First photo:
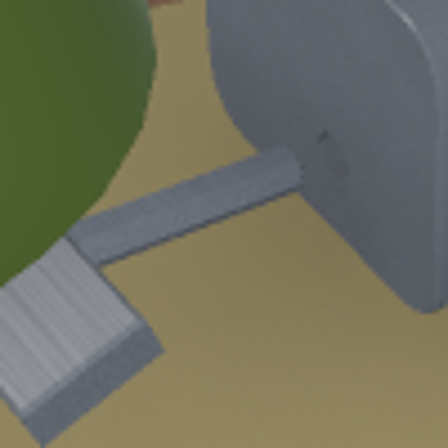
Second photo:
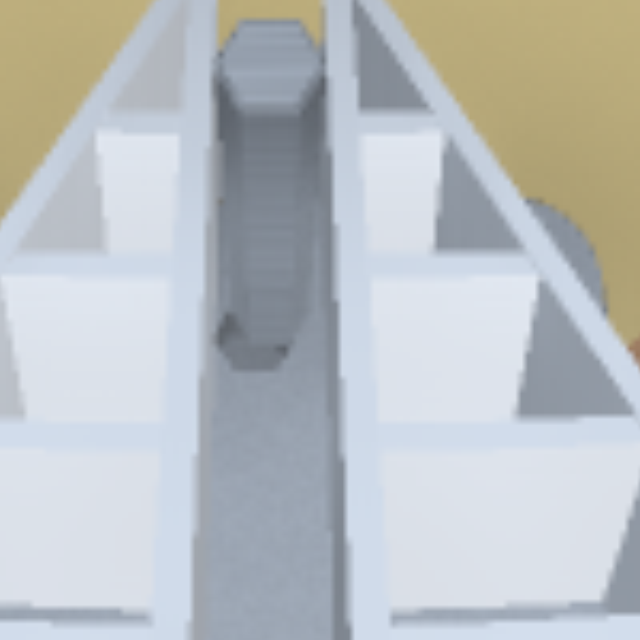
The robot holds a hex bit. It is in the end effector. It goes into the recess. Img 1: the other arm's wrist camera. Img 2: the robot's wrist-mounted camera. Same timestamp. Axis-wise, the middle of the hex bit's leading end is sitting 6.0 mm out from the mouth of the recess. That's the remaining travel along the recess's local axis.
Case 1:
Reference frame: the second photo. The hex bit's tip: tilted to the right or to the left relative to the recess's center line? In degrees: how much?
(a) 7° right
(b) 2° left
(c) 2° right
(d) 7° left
c
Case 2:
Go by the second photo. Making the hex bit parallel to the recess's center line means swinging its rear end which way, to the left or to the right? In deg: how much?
right, 2°
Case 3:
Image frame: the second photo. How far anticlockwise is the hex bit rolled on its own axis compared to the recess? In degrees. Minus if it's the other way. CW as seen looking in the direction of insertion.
-3
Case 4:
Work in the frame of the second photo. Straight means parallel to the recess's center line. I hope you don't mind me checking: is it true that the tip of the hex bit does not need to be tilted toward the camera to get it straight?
No
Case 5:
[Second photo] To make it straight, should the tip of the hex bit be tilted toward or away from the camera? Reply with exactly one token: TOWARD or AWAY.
TOWARD
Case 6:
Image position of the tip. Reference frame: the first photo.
x=291, y=167
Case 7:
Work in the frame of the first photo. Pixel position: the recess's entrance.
x=333, y=156
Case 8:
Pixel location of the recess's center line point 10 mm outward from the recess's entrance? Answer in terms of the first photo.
x=270, y=183
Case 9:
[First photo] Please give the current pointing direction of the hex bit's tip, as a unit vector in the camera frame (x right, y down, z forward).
[0.78, -0.31, 0.55]
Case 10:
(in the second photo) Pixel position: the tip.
x=270, y=313
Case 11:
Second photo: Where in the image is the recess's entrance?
x=254, y=337
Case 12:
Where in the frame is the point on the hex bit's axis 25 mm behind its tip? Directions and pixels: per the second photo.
x=270, y=227
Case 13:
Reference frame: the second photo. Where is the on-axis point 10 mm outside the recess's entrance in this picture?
x=259, y=296
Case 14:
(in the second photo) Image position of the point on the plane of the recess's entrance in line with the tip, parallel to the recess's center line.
x=266, y=337
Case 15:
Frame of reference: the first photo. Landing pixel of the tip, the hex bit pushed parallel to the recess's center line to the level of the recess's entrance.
x=328, y=151
